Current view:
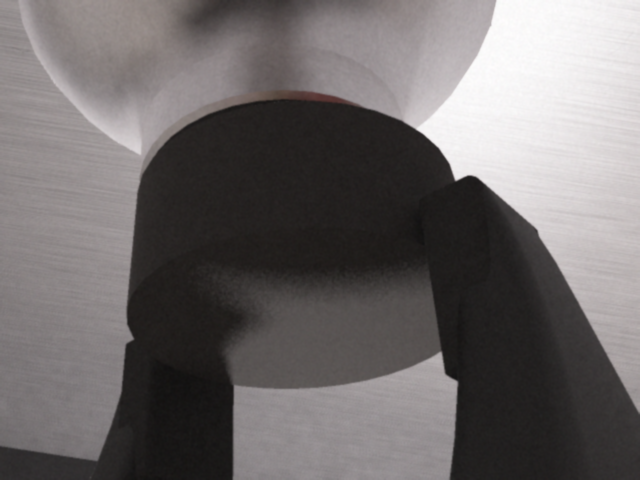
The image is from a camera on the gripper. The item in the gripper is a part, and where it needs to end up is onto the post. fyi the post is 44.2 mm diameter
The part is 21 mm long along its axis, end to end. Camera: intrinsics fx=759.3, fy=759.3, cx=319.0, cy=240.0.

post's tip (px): (278, 192)
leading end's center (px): (298, 208)
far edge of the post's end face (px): (285, 262)
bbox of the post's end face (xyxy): [145, 99, 407, 262]
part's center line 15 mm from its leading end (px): (302, 290)
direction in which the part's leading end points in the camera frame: [-0.05, -0.84, 0.54]
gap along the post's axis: 3.3 mm
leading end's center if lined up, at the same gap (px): (279, 209)
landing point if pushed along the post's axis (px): (296, 191)
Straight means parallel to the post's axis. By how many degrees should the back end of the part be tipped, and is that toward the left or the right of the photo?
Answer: 2°, toward the right.
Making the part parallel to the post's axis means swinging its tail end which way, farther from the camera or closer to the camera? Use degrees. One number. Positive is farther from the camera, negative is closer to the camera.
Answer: -1
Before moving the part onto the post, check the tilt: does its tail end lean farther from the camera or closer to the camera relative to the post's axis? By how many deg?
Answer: 1 degree farther
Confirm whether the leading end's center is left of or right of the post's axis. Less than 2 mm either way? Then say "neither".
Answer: right
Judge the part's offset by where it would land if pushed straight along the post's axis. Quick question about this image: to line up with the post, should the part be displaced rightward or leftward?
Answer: It should be displaced leftward.
